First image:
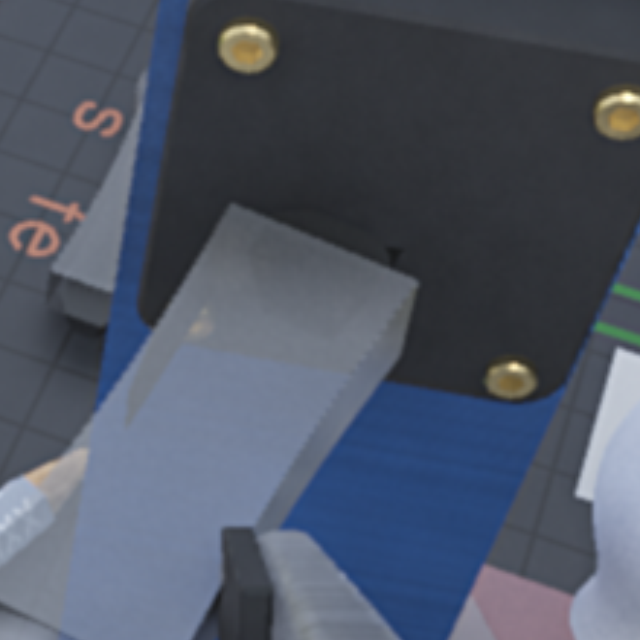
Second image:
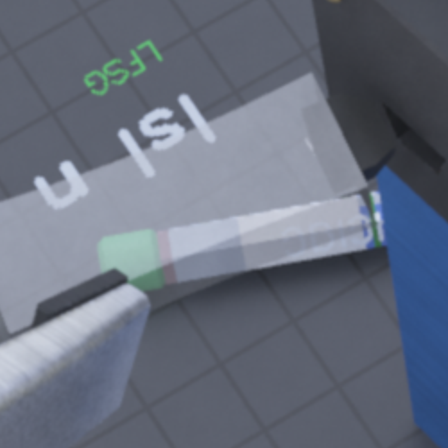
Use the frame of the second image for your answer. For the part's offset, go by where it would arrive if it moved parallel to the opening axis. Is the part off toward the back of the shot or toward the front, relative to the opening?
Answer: Toward the front

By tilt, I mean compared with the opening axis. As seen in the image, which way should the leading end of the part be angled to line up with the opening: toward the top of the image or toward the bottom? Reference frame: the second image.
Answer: top

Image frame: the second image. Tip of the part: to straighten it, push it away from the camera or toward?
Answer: Away

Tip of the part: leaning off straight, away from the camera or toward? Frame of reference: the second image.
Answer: Toward

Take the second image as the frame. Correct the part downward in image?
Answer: Yes

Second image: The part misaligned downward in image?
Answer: No

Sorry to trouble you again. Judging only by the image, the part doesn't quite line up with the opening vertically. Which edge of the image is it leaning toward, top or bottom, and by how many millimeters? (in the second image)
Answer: Top, 3.4 mm
